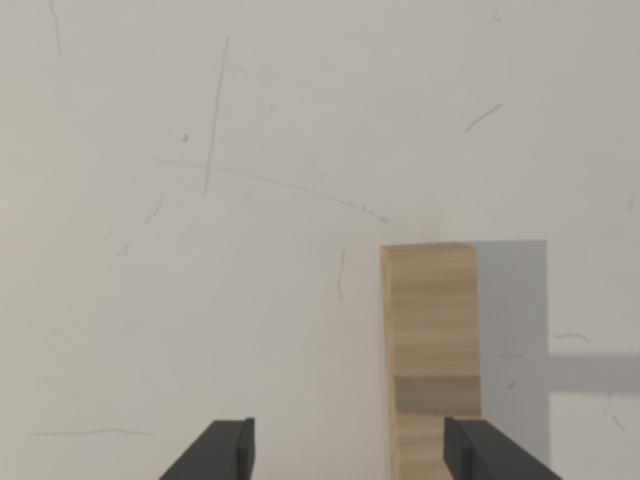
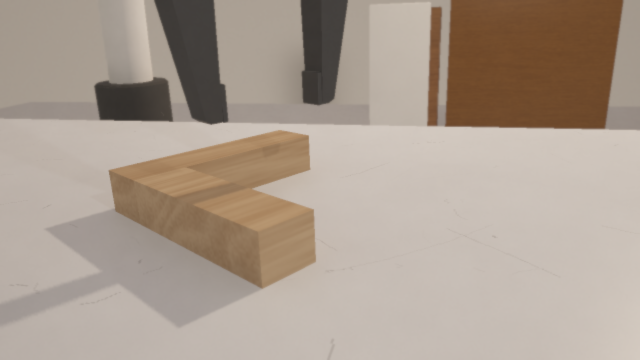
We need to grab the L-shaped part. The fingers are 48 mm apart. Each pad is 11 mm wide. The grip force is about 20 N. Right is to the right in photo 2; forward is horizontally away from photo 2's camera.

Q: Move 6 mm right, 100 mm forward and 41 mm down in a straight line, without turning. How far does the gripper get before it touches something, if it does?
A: About 80 mm
